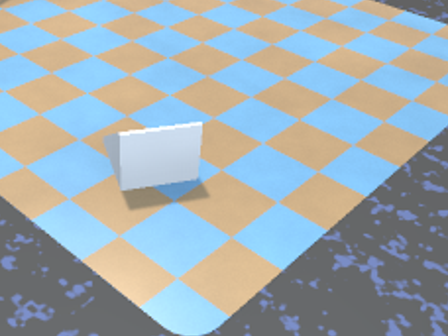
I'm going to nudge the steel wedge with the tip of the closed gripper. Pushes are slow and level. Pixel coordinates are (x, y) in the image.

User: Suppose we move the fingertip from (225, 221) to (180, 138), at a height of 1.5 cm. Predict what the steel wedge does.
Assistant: It slides, and turns counterclockwise by about 45° (seen from above).
